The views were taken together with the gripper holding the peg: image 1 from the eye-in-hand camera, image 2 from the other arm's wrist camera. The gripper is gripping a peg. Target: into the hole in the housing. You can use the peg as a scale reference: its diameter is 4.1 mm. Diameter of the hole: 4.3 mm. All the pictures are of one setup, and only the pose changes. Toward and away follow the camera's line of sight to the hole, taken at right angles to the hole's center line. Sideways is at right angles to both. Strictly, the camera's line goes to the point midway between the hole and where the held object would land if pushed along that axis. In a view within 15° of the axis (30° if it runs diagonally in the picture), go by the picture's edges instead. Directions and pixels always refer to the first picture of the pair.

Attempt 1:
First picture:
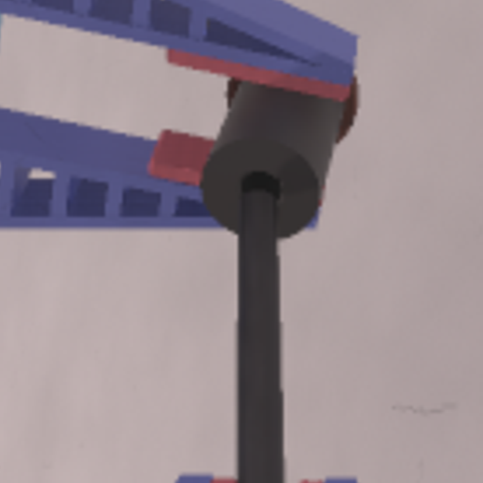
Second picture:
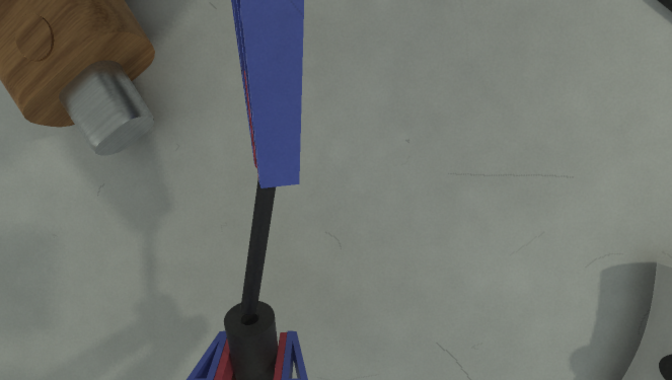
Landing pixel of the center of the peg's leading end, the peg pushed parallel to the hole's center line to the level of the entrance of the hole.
(261, 191)

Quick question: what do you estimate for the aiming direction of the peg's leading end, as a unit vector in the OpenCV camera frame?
[-0.13, -0.69, 0.71]

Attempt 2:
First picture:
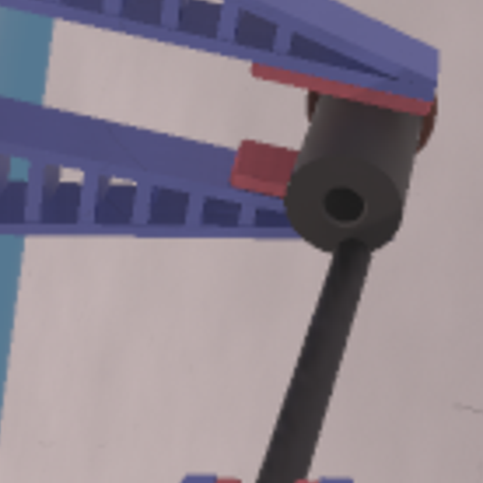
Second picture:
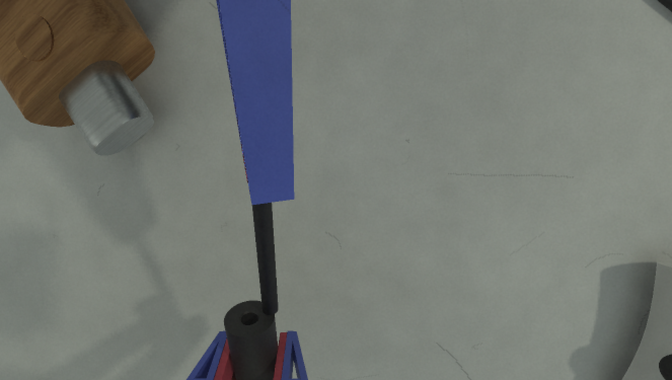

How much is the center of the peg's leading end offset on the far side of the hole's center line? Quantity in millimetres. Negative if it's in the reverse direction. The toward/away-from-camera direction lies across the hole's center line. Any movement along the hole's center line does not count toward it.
5.0

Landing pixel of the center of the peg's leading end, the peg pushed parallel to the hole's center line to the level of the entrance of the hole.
(354, 250)

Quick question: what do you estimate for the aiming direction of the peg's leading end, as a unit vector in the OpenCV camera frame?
[0.10, -0.53, 0.84]

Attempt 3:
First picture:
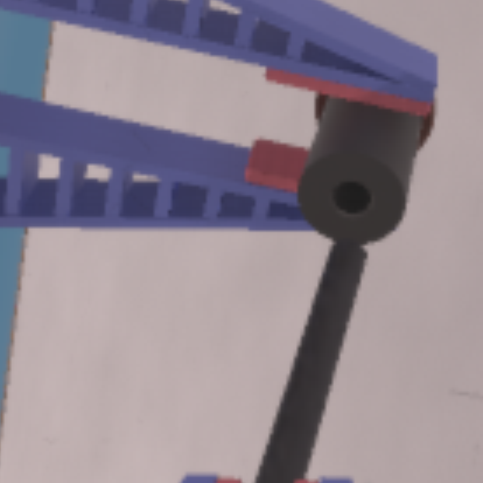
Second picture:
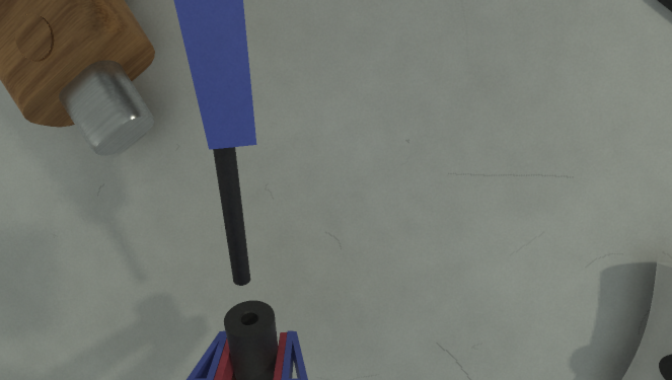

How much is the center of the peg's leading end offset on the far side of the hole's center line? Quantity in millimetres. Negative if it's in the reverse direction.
-0.7

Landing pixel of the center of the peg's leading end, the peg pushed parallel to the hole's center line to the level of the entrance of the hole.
(362, 197)

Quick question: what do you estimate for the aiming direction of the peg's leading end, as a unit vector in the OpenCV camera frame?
[0.09, -0.53, 0.84]

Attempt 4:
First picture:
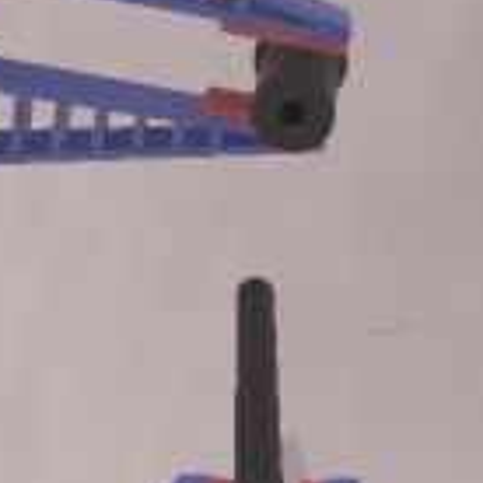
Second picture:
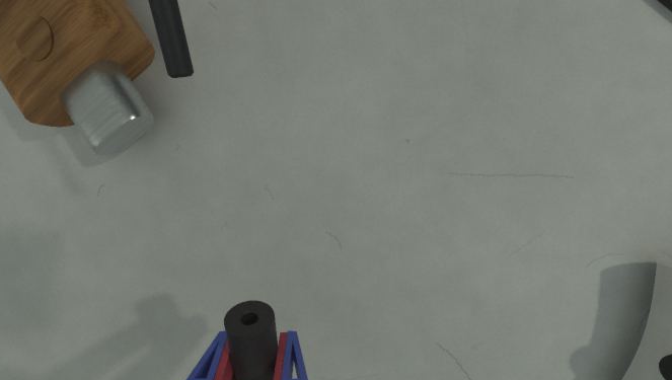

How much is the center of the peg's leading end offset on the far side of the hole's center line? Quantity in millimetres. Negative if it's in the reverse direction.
-4.3

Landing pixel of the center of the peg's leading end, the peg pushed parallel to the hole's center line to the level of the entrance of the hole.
(289, 87)

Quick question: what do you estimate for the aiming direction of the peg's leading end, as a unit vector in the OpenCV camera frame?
[-0.17, -0.40, 0.90]

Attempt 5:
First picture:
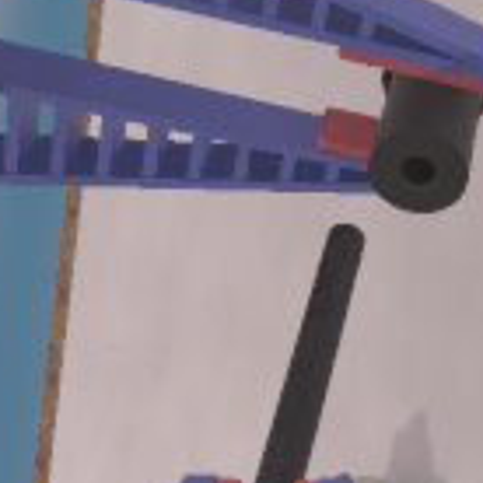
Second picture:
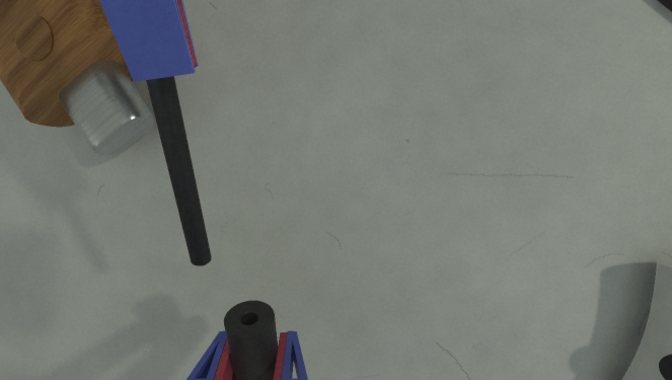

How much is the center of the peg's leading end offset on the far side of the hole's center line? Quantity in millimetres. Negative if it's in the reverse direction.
-6.2

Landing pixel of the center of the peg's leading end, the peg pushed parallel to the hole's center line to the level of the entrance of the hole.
(380, 120)

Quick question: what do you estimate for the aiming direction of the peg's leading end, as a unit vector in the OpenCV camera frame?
[0.09, -0.58, 0.81]

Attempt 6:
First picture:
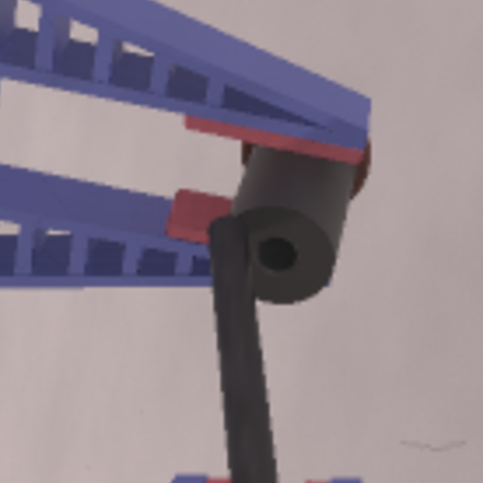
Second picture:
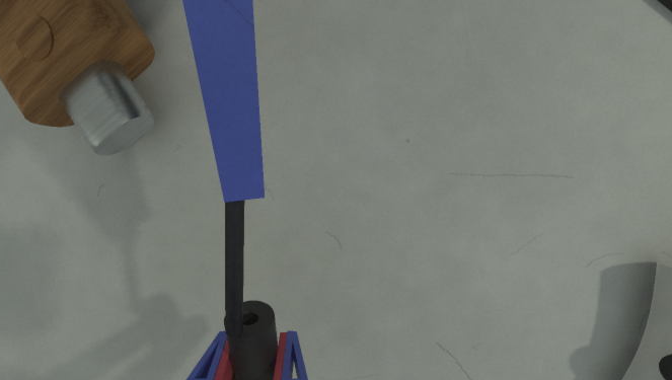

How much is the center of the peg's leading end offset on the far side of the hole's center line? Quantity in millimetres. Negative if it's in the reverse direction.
-2.1

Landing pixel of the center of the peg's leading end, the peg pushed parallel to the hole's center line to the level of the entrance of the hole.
(227, 224)

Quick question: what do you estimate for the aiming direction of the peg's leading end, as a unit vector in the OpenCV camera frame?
[-0.22, -0.61, 0.76]
